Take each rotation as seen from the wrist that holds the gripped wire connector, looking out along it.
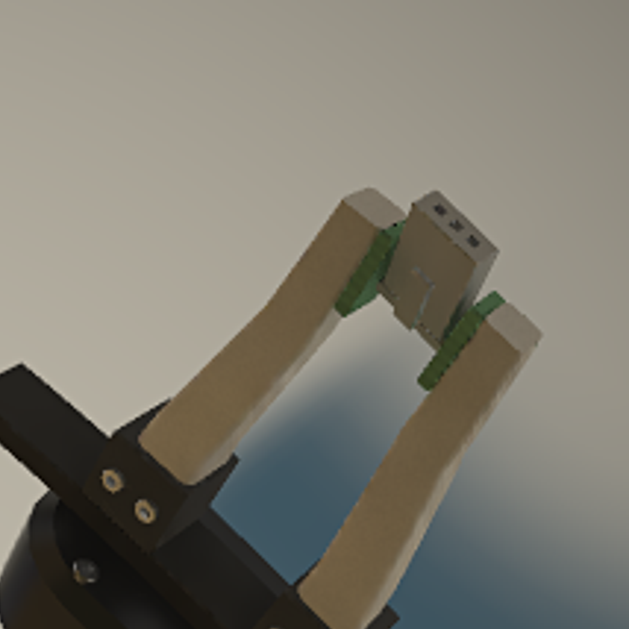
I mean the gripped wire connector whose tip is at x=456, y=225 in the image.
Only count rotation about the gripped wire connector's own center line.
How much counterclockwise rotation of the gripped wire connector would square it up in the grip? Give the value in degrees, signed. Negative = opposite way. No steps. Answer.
-8.5
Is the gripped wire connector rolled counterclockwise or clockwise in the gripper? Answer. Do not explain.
Counterclockwise
